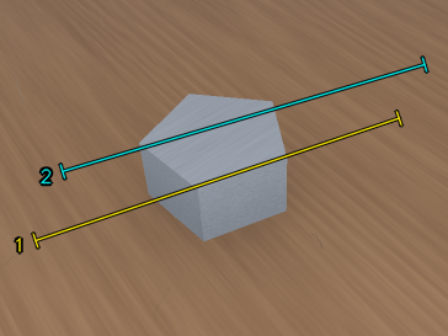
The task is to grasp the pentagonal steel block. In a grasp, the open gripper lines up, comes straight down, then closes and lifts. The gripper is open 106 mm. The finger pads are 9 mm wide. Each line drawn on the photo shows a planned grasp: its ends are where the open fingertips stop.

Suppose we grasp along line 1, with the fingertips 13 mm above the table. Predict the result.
It's held firmly, and lifts cleanly.
